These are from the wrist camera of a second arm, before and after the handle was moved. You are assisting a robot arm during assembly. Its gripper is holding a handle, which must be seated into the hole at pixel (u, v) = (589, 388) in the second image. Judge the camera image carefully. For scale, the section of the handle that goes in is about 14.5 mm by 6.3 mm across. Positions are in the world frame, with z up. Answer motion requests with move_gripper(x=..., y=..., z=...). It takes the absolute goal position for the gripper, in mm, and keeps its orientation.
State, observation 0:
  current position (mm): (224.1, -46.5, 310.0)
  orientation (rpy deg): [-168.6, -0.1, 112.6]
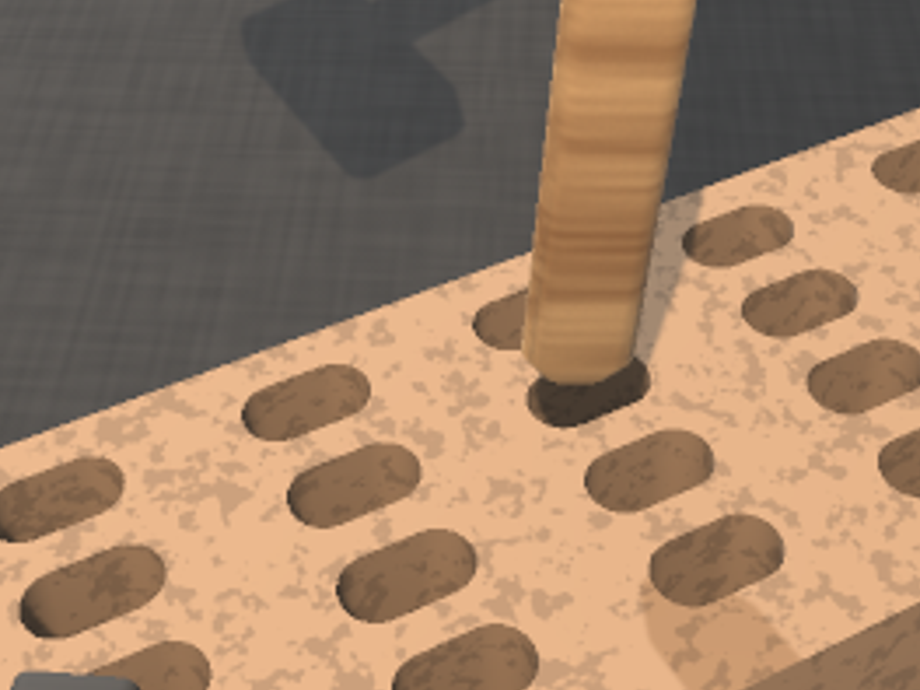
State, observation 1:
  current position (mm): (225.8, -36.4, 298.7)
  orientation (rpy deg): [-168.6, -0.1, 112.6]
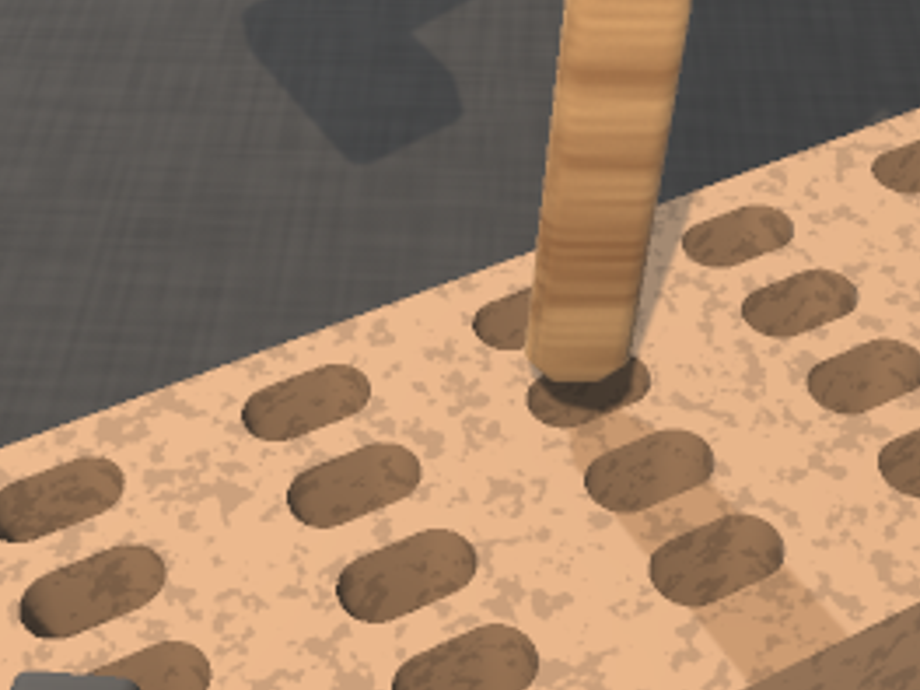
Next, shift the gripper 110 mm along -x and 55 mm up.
move_gripper(x=115.8, y=-36.4, z=353.7)

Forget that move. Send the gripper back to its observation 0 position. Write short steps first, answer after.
Now at (225.8, -36.4, 298.7)
Move by (-1.7, -10.1, 11.3)
x: 225.8 - 1.7 = 224.1
y: -36.4 - 10.1 = -46.5
z: 298.7 + 11.3 = 310.0
Final answer: move_gripper(x=224.1, y=-46.5, z=310.0)

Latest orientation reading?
[-168.6, -0.1, 112.6]

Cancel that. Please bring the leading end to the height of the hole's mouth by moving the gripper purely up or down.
move_gripper(x=225.8, y=-36.4, z=294.6)
